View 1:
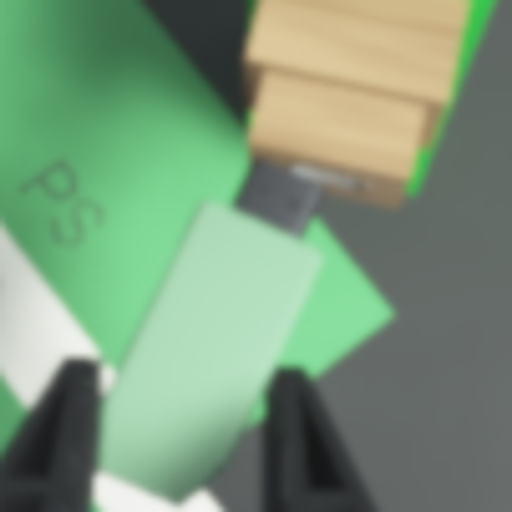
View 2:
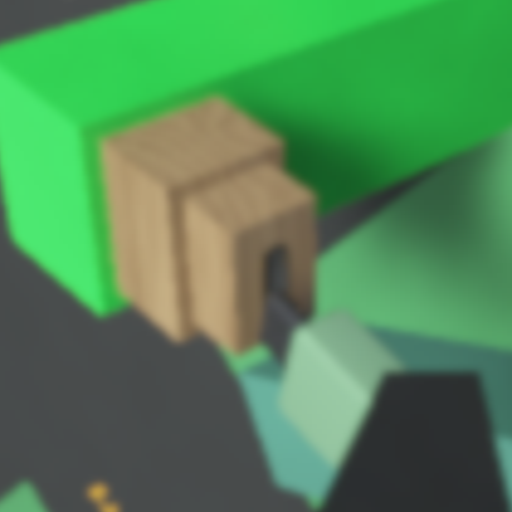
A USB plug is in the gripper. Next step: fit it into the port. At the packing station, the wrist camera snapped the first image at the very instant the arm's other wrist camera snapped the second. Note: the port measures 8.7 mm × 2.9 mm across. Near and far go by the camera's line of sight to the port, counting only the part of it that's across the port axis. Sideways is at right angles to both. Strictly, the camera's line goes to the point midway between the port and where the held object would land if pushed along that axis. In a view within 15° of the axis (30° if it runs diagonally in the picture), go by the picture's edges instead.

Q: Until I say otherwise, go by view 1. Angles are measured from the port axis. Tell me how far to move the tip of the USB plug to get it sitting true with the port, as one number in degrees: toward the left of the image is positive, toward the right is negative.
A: 11.8°
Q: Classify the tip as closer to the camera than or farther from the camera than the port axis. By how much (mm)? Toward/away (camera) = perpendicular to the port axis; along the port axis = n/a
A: 1.6 mm closer
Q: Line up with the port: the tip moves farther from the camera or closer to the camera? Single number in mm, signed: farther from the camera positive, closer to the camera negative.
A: 1.6
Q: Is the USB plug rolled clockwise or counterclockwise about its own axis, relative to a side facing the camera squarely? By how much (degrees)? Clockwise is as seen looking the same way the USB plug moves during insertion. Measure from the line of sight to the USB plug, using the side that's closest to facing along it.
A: Hard to tell from this view: probably between 2.0 deg clockwise and 28.0 deg counterclockwise. A closer look or another angle would help.
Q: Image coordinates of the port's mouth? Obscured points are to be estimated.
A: (326, 177)
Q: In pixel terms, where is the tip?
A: (290, 172)
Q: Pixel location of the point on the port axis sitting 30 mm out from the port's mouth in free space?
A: (262, 458)
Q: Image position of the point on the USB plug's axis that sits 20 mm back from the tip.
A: (207, 346)
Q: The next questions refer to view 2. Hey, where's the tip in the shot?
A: (269, 315)
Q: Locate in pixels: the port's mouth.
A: (276, 278)
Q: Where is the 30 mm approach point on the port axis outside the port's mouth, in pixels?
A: (468, 426)
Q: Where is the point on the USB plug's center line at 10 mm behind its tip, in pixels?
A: (327, 375)
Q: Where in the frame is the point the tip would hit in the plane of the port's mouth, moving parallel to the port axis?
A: (264, 310)
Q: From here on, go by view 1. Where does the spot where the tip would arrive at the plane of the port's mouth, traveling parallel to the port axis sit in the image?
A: (292, 164)
